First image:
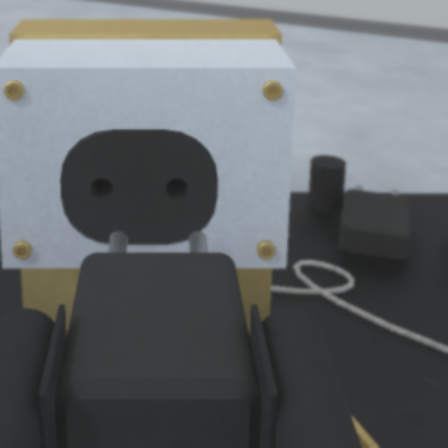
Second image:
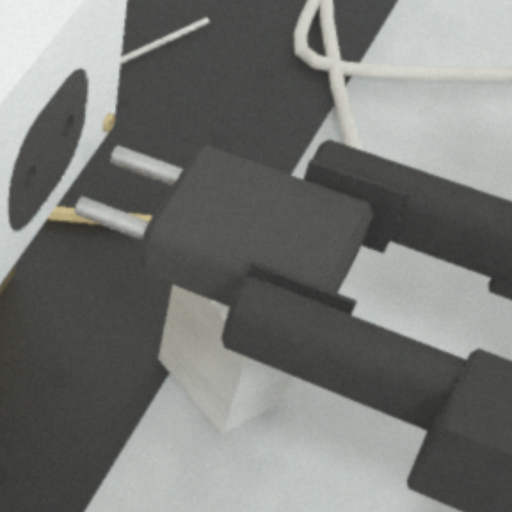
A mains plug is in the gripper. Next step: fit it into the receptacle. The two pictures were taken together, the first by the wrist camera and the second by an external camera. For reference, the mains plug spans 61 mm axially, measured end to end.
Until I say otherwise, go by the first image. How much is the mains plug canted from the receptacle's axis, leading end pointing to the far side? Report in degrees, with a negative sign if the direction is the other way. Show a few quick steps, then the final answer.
If it were straight, the mains plug would be seen about 29° from end-on
It's seen about 29° from end-on
Its back end leans 29 - 29 = 0°
=> 0

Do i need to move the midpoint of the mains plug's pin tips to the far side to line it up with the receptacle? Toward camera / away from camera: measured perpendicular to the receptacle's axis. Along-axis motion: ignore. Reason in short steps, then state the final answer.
The first image: leading end at (158, 238), receptacle at (139, 188)
The second image: leading end at (95, 178), receptacle at (49, 151)
Let g be the gap along the axis, d the offset away from the first image's camera, and s the offset to the right in the first image
s ≈ 5.0 mm
In the first image it looks 11.4 mm out along the axis: 0.42 g + 0.91 d - 0.03 s = 11.4
In the second image it looks 12.5 mm out along the axis: 0.95 g + 0.22 d + 0.23 s = 12.5
Solving: g = 10.1 mm, d = 8.0 mm
=> No

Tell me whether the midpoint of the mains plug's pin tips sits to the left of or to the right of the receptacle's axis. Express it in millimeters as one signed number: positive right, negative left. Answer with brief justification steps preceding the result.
Leading end at (158, 238), receptacle at (139, 188)
Gap along the axis ≈ 10.1 mm
Pushed straight in, it lands at (158, 218)
Its miss has a component of 19.7 px right
Scale that way ≈ 3.94 px/mm
Offset = 19.7 / 3.94 = 5.0 mm
=> 5.0

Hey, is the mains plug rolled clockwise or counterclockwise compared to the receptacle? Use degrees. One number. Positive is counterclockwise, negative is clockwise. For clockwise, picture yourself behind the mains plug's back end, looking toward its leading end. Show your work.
Across its leading end, its midline runs from (110, 238) to (206, 238)
Matched to the receptacle, that would run from (110, 238) to (206, 238)
So it's rolled about 0°
=> 0
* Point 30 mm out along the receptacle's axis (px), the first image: (135, 250)
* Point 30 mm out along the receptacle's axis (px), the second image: (168, 195)
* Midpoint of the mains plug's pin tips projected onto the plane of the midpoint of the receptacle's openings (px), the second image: (57, 164)
